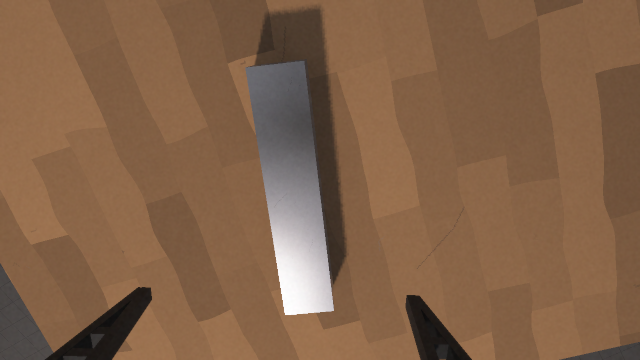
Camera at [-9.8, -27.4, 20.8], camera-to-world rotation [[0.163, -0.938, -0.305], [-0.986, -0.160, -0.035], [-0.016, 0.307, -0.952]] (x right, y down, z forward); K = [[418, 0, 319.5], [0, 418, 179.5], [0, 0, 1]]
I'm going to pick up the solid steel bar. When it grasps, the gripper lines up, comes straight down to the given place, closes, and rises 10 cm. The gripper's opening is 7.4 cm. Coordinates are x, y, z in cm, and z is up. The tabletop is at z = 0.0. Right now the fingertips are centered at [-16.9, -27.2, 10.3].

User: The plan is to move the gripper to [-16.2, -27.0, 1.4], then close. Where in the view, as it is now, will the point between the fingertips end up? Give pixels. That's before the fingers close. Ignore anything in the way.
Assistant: [296, 179]

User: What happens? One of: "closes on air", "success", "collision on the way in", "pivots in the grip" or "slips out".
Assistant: success

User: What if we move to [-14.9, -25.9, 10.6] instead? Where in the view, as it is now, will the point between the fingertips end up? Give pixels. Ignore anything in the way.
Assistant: [240, 234]

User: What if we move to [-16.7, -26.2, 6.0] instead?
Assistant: [267, 223]

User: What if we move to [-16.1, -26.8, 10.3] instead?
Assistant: [269, 273]

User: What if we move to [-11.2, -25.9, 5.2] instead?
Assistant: [279, 76]
